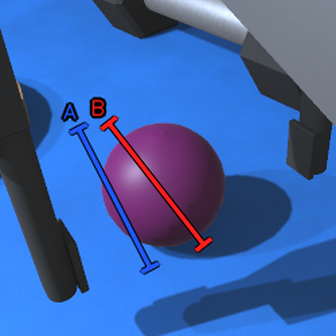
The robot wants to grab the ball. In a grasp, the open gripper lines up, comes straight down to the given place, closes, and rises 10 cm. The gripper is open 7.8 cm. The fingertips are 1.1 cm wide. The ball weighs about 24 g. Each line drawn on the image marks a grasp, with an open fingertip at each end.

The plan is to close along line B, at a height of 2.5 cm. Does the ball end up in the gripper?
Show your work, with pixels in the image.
Open fingertips: [108, 123] and [203, 244]
Way in: clear.
The fingers overlap it by 1.7 cm from their tips.
Width at the pads: 4.1 cm
Once gripped, the pads press on it about 10° from head-on.
Weight: about 24 g
Center of mass: [163, 184], 0.4 cm horizontally from the middle of where it's gripped
The pads can hold that.
Answer: Yes.
